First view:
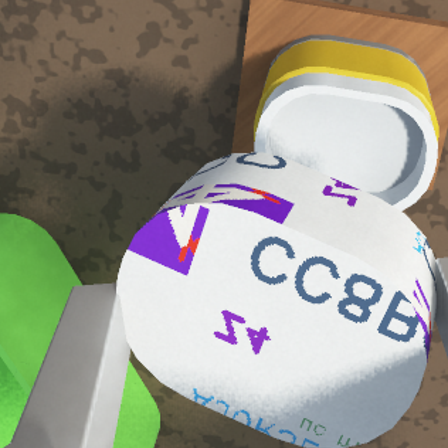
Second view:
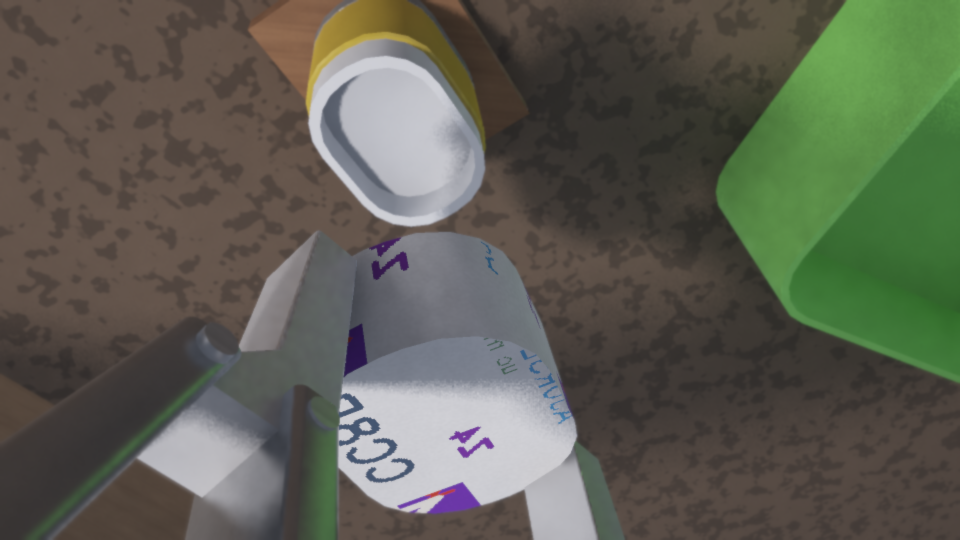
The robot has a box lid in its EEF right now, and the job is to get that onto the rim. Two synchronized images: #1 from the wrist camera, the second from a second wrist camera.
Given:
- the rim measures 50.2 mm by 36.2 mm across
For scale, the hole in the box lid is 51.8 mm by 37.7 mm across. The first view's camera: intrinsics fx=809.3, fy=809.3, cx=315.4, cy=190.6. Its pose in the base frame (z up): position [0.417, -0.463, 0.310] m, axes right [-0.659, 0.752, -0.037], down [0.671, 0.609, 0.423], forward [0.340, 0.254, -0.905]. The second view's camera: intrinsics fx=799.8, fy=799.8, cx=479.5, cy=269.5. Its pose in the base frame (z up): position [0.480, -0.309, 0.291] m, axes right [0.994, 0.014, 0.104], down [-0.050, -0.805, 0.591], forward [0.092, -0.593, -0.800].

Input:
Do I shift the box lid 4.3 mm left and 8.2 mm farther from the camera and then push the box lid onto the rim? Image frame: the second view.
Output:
No. That move goes the wrong way. Tilt the box lid's tail end 5.5° left and 9.3° closer to the camera, pivoting on its leading end. Twist it 10.8° counterclockwise, as seen from its tail end. Move the box lid 4.3 mm left and 8.2 mm closer to the camera. Then slide it straight on.
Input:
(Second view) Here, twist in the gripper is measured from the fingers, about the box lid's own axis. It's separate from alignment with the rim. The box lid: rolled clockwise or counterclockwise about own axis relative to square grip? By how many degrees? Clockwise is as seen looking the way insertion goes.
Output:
Clockwise, 22.8°
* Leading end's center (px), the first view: (299, 265)
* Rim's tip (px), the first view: (345, 153)
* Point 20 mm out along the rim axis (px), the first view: (345, 183)
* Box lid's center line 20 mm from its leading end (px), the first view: (272, 318)
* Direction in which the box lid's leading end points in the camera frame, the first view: [0.22, -0.39, 0.90]
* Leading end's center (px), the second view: (431, 332)
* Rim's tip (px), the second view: (399, 147)
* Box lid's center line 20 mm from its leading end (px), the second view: (448, 414)
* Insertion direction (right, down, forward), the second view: [-0.10, -0.59, 0.80]
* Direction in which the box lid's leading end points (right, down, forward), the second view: [-0.20, -0.70, 0.68]
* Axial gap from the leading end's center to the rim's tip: 64.8 mm
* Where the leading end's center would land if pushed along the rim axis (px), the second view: (418, 173)
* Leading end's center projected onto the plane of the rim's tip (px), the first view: (312, 146)
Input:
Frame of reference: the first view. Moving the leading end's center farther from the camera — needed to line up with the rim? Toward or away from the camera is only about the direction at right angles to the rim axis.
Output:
Yes
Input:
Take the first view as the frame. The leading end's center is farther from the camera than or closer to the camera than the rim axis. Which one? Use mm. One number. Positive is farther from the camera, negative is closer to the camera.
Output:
-1.5
